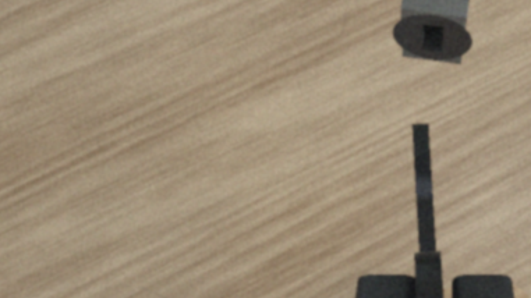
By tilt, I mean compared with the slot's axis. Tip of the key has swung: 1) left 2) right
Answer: 1
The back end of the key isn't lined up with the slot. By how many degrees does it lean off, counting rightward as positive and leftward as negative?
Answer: +11°
